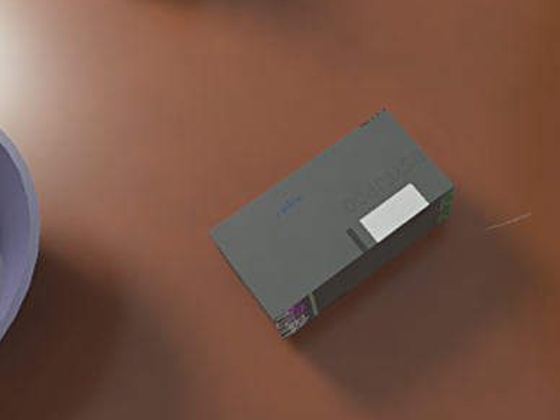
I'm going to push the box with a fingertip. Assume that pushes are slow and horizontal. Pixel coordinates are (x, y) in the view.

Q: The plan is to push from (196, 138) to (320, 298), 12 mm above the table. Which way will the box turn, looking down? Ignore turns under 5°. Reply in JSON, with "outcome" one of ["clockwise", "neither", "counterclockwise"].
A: {"outcome": "counterclockwise"}
